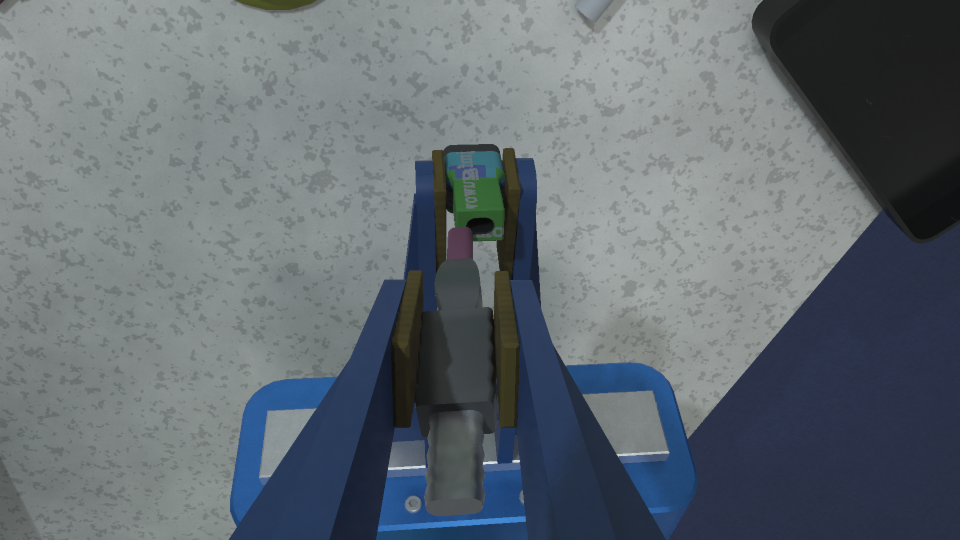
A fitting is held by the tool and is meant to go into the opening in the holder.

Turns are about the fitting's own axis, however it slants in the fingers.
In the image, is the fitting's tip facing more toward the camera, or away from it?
away
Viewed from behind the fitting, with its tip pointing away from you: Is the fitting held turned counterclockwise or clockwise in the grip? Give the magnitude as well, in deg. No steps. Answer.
counterclockwise, 6°
